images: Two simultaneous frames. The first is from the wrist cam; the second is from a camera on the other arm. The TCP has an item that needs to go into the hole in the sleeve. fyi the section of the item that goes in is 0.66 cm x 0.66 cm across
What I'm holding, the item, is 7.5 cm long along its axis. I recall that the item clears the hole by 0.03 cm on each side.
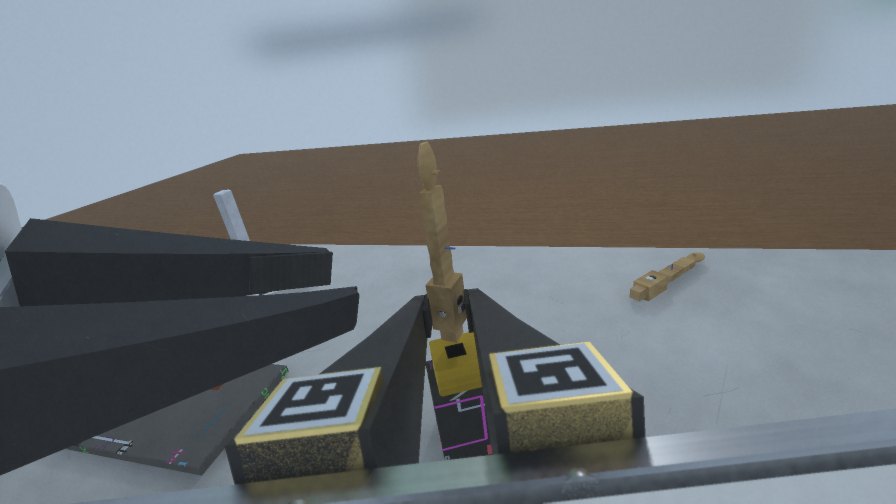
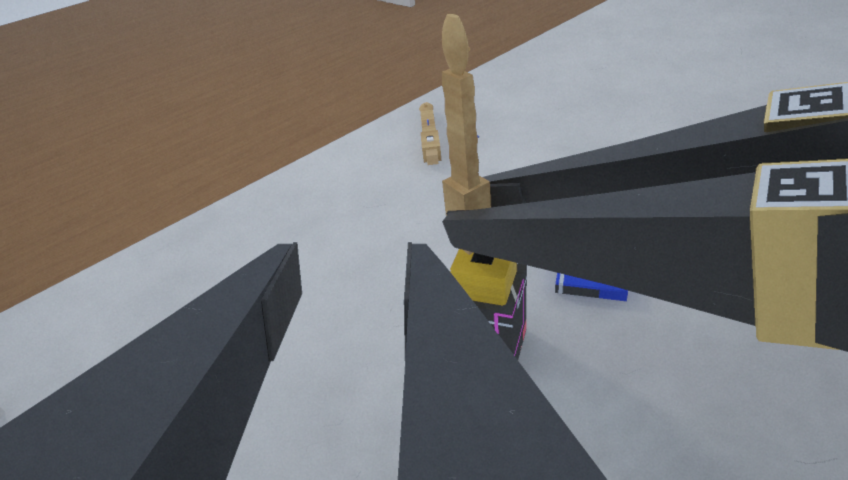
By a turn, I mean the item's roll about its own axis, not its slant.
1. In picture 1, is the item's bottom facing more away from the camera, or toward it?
Away
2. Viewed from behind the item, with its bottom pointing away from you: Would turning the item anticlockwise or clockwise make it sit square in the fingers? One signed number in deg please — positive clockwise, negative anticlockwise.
-26.2
